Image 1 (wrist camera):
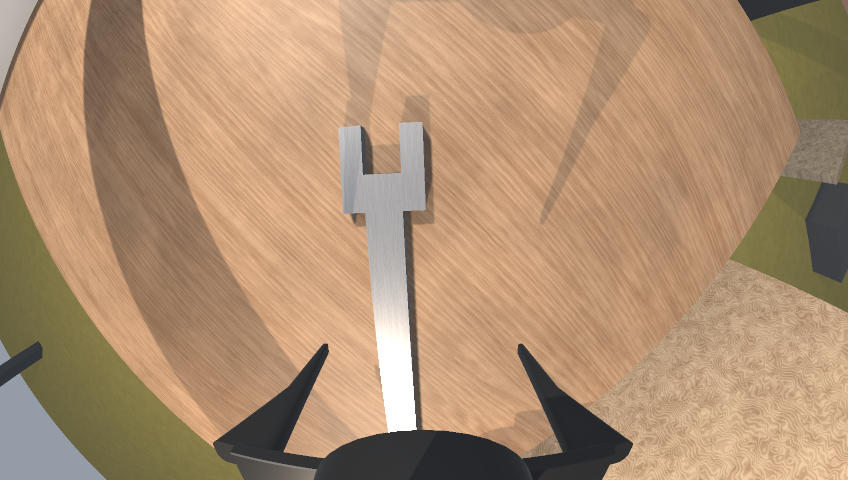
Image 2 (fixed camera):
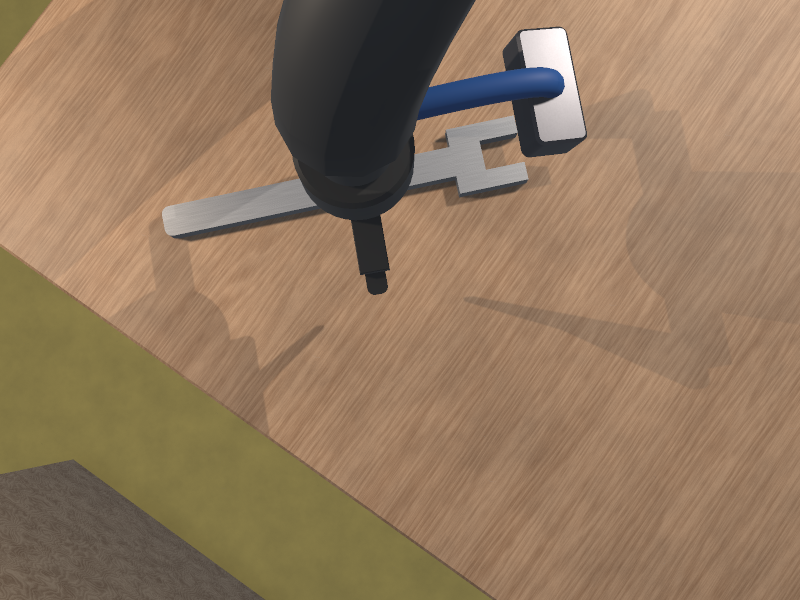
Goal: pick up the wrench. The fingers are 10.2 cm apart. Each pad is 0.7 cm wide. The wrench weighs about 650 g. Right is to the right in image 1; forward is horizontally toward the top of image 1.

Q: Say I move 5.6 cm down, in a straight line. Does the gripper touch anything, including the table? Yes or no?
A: Yes
